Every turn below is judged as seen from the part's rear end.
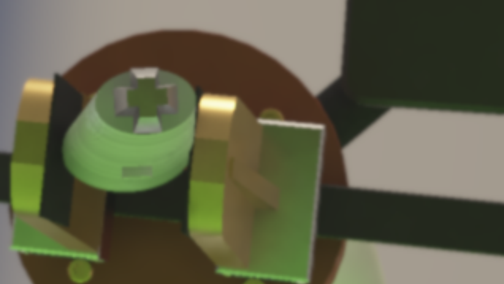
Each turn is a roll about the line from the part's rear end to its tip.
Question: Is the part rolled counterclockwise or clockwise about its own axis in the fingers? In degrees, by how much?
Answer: Clockwise, 9.4°
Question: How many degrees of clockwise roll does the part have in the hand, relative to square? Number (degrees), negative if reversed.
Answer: 9.4
